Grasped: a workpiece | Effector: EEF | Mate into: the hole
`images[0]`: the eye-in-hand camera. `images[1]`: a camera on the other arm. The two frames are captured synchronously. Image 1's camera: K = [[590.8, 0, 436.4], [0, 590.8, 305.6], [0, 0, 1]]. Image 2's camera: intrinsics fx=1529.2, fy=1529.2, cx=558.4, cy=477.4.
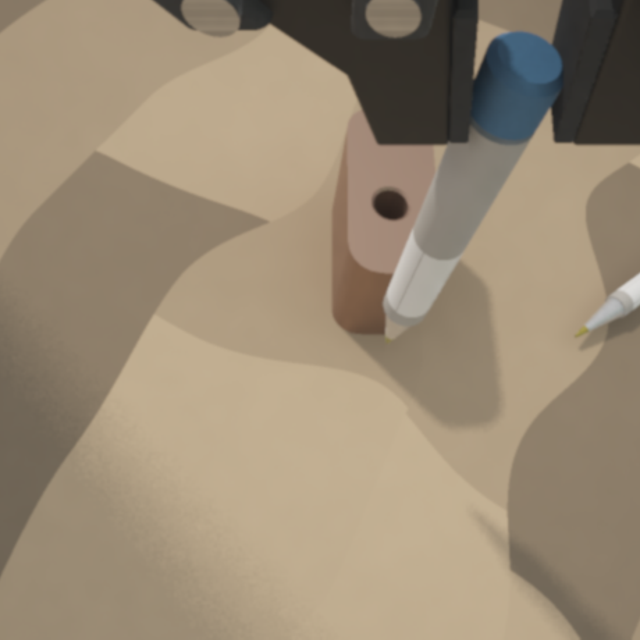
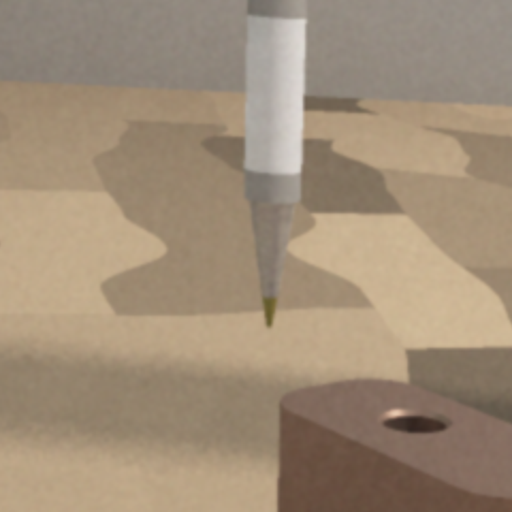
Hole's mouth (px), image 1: (391, 203)
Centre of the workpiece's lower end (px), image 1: (387, 341)
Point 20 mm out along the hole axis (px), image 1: (406, 158)
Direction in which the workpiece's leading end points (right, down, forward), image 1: [-0.24, 0.39, 0.89]
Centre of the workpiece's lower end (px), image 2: (269, 327)
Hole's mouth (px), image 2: (415, 421)
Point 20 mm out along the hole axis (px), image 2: (422, 295)
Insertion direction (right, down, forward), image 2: [-0.09, 0.93, 0.35]
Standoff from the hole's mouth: 4 mm
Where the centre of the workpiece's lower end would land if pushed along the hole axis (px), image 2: (268, 349)
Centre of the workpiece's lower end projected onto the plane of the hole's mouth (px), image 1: (384, 347)
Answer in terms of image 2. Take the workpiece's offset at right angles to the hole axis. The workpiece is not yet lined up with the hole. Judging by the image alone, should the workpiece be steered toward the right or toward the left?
Toward the right
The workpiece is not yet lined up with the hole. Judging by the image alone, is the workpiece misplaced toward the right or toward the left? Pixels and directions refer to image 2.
Toward the left
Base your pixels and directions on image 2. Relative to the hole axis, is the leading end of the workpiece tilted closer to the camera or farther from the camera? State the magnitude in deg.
Closer, 1.3 deg
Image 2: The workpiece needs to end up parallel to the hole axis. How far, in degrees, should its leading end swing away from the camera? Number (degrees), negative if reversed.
1.3
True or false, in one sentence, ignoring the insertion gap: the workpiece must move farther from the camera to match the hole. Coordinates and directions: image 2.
False, it must not move farther from the camera.
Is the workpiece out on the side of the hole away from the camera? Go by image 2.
Yes
